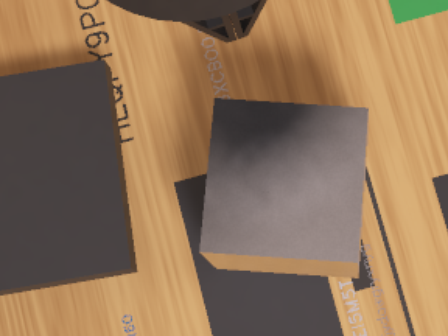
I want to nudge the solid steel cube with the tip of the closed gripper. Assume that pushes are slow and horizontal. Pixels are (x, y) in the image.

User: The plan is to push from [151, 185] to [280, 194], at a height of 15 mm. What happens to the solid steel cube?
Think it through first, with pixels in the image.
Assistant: In the image, it goes mostly right.
The center of mass is at [289, 191]. Projected to the push's height, it's at [290, 195].
The push's line passes through the center of mass.
Pushing right, through the center of mass, slides it with almost no turn.
Answer: It slides along with almost no turn.
